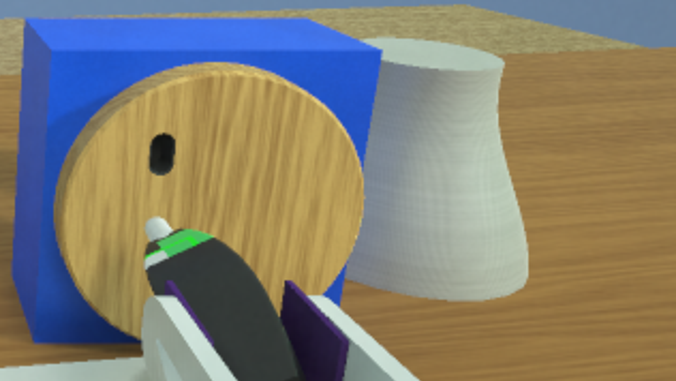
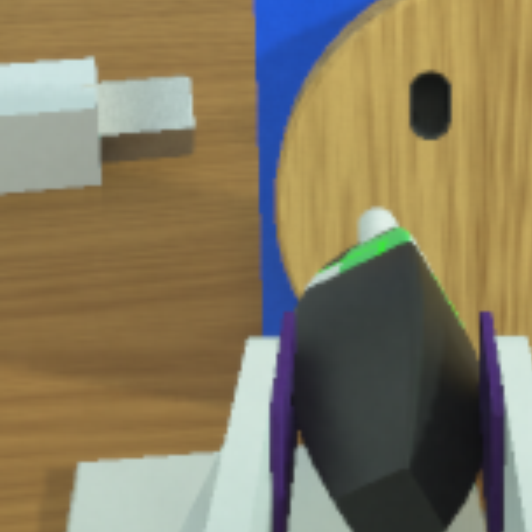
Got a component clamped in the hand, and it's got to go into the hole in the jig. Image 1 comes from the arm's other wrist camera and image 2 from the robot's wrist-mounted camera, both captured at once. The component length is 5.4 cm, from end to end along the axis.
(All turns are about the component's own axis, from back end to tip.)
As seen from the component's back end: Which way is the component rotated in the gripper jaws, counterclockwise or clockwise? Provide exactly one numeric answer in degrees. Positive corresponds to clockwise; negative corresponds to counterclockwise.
-28
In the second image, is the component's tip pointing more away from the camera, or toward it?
away
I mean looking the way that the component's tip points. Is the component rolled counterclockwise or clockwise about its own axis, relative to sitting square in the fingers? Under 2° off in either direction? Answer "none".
counterclockwise
